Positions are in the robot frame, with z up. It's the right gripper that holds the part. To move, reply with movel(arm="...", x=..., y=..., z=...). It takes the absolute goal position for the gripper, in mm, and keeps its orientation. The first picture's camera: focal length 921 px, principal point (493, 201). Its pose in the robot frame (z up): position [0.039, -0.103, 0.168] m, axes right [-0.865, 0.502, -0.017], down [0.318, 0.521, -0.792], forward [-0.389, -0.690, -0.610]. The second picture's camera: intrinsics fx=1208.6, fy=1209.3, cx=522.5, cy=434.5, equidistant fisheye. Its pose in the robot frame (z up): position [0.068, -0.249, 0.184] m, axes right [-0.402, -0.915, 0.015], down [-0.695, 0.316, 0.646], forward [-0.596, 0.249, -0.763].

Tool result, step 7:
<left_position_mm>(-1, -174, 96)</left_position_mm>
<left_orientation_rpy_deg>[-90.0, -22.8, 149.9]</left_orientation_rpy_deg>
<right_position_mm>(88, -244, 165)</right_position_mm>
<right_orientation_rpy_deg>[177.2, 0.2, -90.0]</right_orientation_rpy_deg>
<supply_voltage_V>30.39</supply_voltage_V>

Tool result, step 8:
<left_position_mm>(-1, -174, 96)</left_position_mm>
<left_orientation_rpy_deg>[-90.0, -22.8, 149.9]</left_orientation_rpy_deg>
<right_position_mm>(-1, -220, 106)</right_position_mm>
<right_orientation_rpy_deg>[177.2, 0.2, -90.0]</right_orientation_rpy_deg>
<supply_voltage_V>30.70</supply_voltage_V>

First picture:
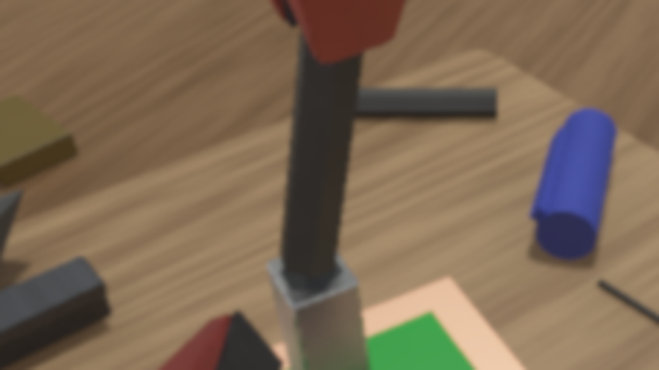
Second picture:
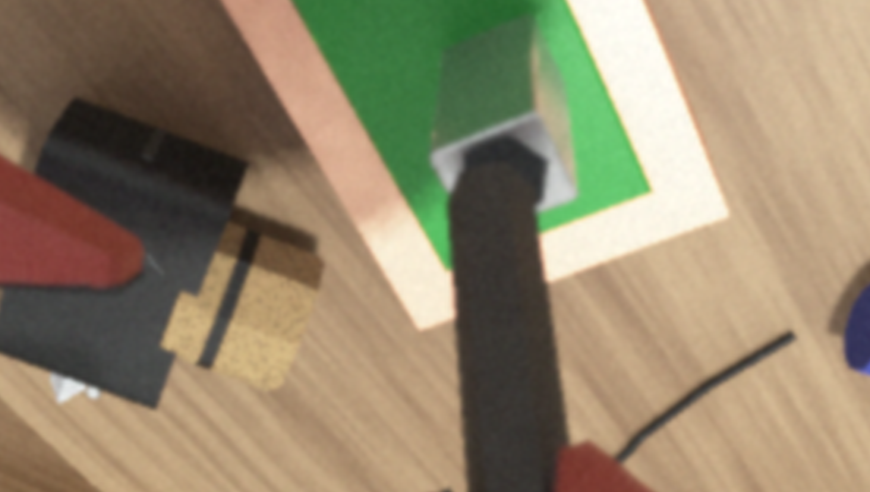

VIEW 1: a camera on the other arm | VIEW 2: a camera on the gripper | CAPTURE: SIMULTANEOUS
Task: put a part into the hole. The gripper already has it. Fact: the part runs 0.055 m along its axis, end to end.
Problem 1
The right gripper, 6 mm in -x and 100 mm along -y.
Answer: movel(arm="right", x=-7, y=-320, z=106)
